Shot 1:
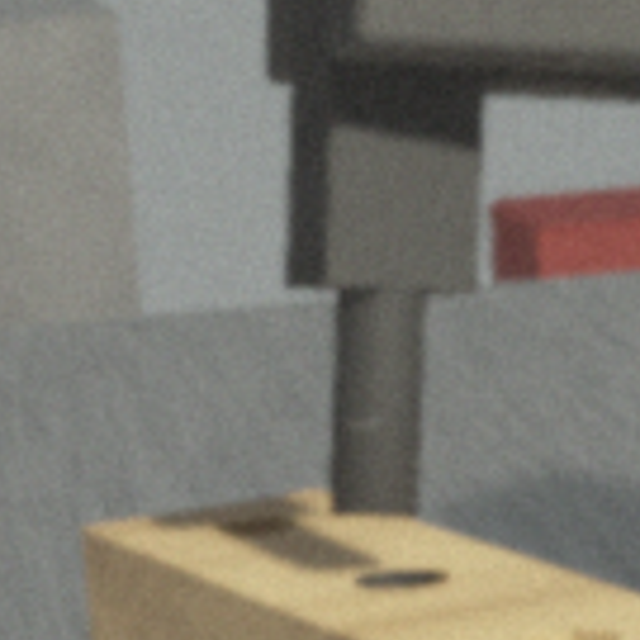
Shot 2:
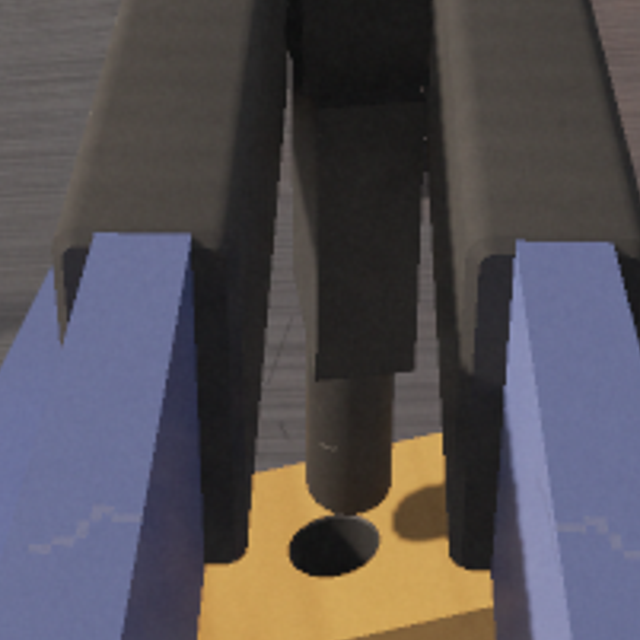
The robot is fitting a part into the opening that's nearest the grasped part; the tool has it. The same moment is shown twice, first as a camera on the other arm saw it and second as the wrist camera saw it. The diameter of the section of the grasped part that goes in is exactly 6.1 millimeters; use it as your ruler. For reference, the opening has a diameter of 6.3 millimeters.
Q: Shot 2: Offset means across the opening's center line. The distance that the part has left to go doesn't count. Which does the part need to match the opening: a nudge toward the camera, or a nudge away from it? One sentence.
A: It needs a nudge toward the camera.

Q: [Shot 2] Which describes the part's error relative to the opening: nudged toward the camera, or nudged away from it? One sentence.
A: It's nudged away from the camera.

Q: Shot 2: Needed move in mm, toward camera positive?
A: 1 mm

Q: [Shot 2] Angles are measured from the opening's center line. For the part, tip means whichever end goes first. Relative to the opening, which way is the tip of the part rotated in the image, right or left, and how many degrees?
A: Left, 8 degrees

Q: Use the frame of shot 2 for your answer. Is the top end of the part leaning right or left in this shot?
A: Right.

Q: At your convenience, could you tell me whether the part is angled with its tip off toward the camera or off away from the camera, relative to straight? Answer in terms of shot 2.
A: Away

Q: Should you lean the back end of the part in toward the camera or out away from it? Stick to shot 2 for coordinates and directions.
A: away

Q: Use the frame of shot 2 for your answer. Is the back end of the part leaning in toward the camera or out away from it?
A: toward

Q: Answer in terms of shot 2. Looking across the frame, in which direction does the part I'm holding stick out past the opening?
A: To the right.

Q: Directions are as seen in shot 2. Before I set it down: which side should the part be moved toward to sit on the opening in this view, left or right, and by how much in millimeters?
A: Left, 2 millimeters

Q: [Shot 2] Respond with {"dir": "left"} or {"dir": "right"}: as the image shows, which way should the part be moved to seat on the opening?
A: {"dir": "left"}
